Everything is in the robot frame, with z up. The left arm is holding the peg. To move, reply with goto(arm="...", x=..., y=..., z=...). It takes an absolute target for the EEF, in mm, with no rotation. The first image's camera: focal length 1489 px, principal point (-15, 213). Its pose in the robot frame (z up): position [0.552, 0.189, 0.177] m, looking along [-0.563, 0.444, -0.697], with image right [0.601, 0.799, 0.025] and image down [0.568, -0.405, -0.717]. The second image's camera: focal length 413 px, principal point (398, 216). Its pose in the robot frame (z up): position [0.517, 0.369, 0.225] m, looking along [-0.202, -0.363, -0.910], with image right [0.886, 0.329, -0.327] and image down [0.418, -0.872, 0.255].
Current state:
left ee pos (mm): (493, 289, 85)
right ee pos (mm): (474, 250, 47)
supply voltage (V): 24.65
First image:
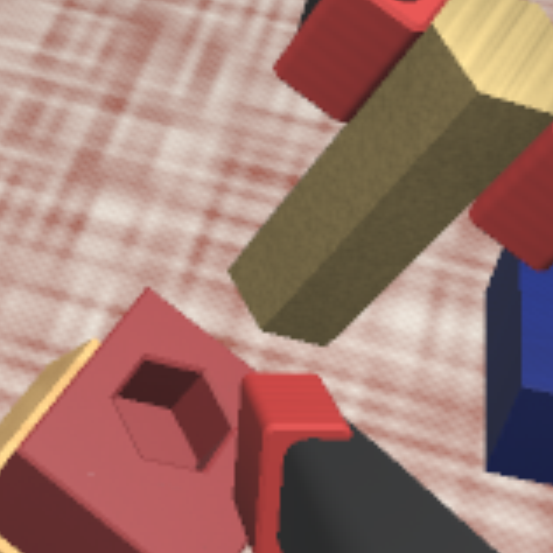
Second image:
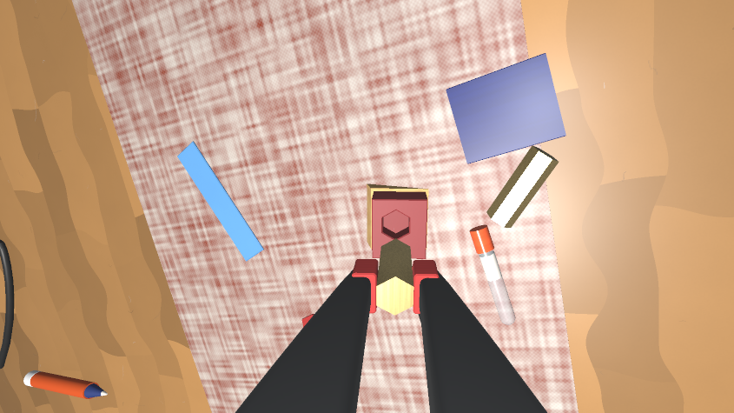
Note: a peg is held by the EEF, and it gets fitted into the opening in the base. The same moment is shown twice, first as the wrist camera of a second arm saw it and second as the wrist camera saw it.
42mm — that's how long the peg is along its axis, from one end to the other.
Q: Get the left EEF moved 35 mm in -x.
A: goto(arm="left", x=458, y=289, z=85)
